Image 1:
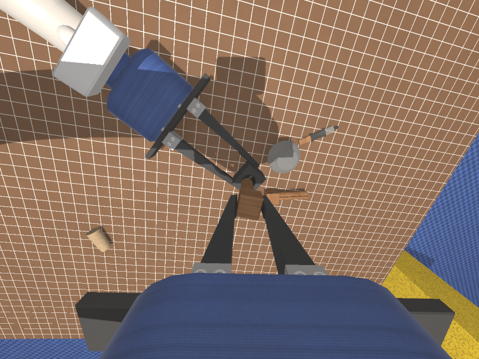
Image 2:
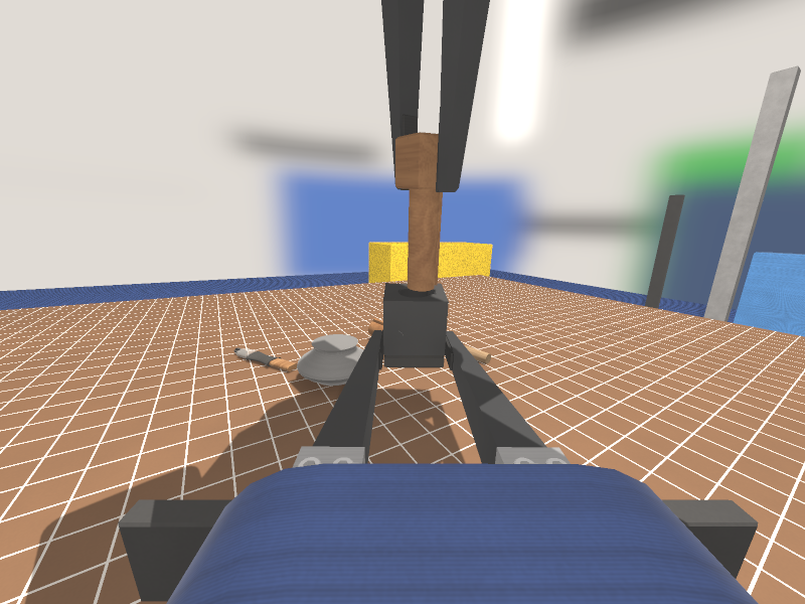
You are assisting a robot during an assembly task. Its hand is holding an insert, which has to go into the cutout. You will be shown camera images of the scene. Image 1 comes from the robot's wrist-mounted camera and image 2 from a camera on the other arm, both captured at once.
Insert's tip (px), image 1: (246, 183)
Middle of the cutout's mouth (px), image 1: (248, 181)
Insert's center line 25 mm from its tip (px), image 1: (247, 190)
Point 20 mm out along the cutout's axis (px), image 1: (249, 186)
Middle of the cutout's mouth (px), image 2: (414, 291)
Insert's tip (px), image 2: (420, 286)
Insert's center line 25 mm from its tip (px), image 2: (422, 242)
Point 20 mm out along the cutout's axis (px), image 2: (415, 257)
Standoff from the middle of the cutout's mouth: 3 mm
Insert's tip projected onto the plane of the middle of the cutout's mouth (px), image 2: (420, 292)
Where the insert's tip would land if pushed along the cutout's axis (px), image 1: (246, 183)

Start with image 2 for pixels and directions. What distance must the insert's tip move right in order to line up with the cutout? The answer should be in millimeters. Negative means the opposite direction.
-3

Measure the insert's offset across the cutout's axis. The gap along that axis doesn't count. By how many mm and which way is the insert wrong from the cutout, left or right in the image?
3 mm right

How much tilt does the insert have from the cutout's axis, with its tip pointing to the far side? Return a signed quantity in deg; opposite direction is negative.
0

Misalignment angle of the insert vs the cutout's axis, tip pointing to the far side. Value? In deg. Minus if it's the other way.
0

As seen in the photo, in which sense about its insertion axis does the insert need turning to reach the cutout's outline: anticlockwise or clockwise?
clockwise

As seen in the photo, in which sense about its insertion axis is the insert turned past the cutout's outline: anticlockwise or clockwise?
anticlockwise
